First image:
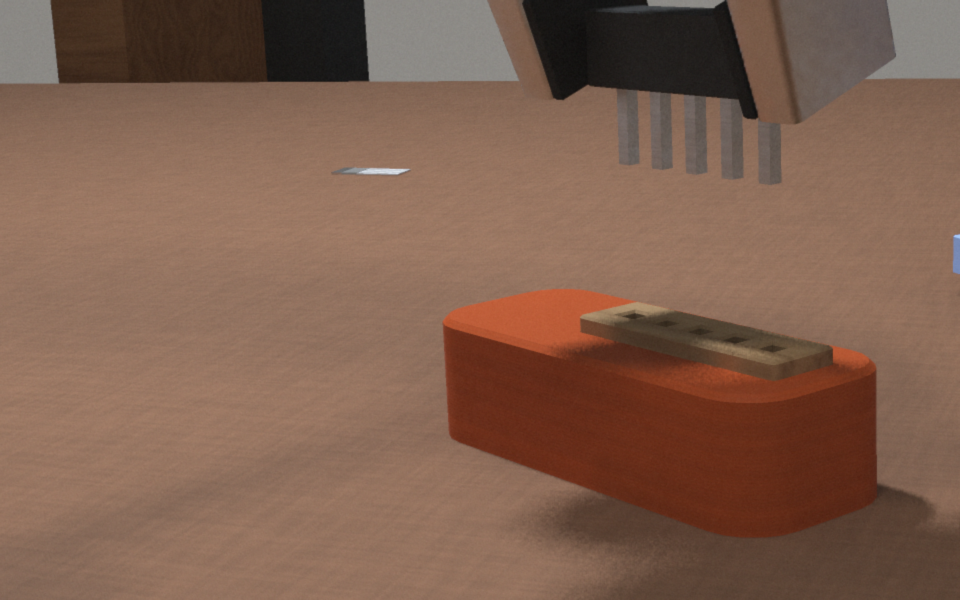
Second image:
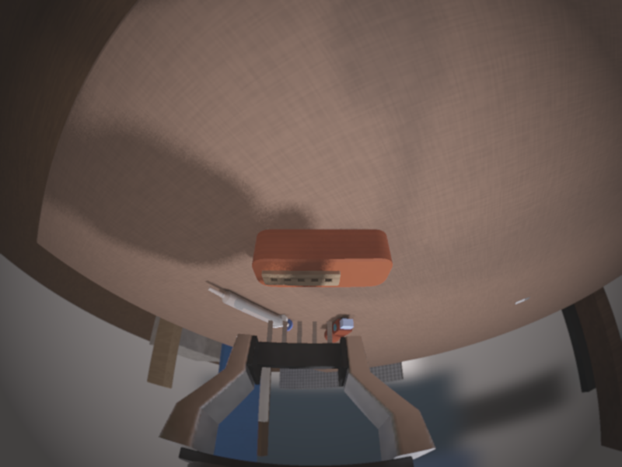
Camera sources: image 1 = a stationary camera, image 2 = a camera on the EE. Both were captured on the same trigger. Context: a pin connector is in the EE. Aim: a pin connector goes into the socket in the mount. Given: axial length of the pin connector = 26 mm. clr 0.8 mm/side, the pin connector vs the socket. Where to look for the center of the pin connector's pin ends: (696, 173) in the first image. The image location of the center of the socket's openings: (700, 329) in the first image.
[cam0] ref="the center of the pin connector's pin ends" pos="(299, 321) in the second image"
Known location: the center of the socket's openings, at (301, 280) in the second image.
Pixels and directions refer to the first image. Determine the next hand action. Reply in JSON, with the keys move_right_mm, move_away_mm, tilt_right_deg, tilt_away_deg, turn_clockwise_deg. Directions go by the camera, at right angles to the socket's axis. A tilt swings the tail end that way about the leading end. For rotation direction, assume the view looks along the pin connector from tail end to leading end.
{"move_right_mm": 0.0, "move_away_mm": 0.0, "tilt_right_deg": 0, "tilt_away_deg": 0, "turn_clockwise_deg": 0}
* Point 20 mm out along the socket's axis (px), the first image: (697, 208)
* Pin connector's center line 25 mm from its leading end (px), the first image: (692, 14)
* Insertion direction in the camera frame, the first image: [0.05, 0.97, 0.23]
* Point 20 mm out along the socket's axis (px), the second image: (300, 312)
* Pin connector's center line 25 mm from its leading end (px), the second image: (298, 366)
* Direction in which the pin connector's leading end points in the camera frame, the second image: [0.01, -0.78, 0.63]
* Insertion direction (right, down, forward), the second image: [0.01, -0.78, 0.63]
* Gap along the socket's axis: 25.7 mm
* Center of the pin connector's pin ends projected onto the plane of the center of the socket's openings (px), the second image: (301, 280)
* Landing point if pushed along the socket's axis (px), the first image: (700, 329)

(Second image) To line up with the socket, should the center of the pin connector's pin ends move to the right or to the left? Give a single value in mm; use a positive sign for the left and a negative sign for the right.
0.0
